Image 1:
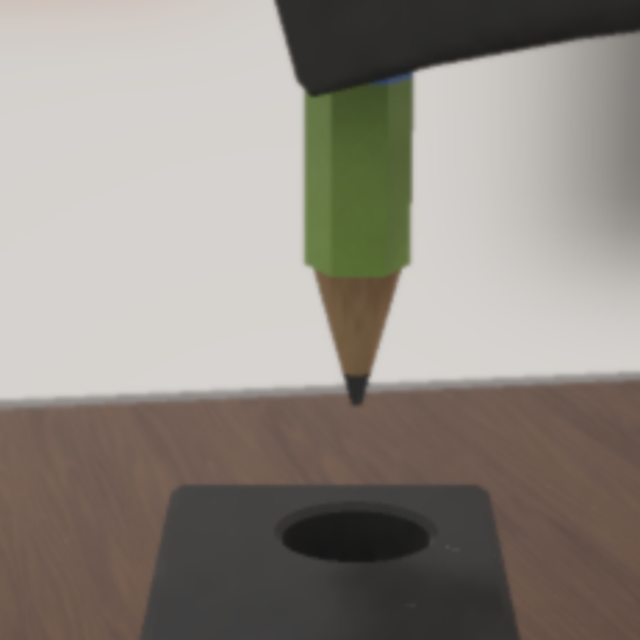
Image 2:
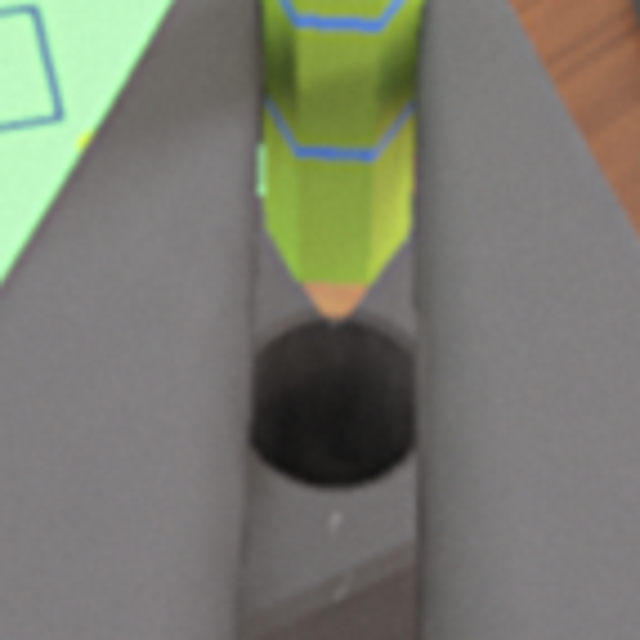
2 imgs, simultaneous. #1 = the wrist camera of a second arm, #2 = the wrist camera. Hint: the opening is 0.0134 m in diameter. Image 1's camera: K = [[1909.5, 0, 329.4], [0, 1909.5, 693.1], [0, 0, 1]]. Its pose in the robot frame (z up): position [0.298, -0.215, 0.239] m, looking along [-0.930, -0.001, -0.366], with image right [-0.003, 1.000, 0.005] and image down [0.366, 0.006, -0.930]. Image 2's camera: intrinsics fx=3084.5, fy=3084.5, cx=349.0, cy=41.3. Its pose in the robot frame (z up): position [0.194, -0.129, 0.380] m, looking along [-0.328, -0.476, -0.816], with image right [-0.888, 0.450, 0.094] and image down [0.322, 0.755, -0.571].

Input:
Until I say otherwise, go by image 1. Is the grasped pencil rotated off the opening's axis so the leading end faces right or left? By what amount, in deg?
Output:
0°
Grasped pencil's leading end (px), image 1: (356, 404)
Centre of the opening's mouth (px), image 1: (355, 531)
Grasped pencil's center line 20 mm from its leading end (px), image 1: (358, 172)
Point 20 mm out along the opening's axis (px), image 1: (357, 313)
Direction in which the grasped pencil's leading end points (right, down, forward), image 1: [0.00, 0.89, 0.45]
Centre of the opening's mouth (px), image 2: (333, 398)
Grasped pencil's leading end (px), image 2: (334, 319)
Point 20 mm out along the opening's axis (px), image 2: (336, 260)
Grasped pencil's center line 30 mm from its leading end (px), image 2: (339, 79)
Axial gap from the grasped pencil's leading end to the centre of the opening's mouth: 12 mm
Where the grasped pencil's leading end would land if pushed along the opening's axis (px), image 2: (333, 398)
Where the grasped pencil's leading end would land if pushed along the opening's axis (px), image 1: (355, 531)
